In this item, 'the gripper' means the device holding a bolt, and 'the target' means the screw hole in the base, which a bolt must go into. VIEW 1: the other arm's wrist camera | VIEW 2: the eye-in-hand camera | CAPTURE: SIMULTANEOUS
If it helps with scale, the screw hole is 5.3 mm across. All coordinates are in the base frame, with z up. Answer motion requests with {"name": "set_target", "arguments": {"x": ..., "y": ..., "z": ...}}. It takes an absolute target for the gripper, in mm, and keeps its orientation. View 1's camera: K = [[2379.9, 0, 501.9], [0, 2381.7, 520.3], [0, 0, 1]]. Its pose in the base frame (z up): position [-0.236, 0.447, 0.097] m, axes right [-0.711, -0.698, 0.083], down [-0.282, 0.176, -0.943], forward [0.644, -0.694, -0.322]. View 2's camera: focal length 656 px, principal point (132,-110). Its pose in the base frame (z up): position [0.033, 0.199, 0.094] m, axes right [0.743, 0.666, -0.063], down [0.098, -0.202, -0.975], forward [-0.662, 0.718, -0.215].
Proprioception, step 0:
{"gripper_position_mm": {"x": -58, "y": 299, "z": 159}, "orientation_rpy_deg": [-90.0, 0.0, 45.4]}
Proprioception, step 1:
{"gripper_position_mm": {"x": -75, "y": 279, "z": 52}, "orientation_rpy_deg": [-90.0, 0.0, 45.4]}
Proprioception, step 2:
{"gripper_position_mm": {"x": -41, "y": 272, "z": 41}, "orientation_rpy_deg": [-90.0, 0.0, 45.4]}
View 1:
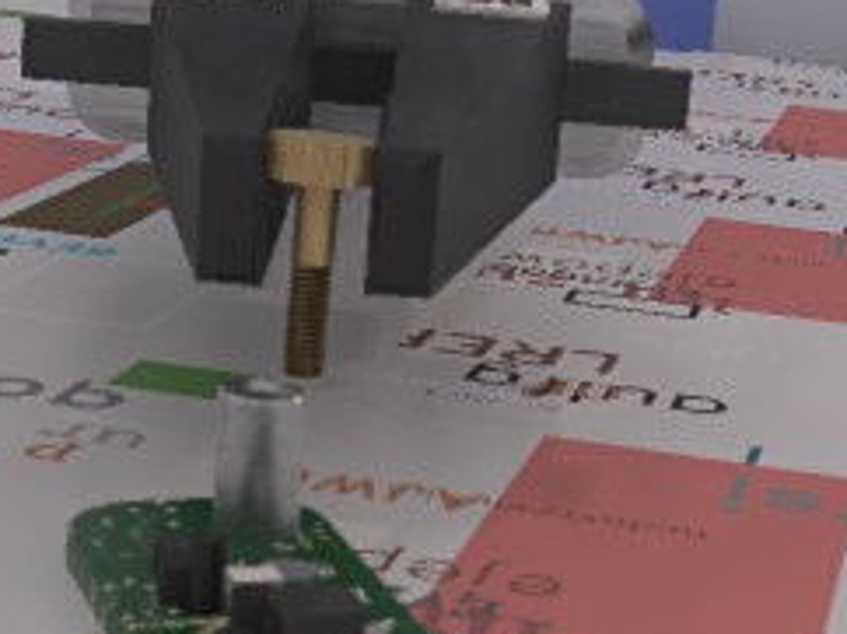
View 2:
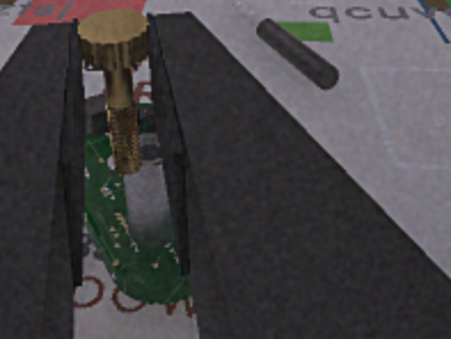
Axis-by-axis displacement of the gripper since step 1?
{"x": 34, "y": -7, "z": -11}

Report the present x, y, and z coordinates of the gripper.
{"x": -41, "y": 272, "z": 41}
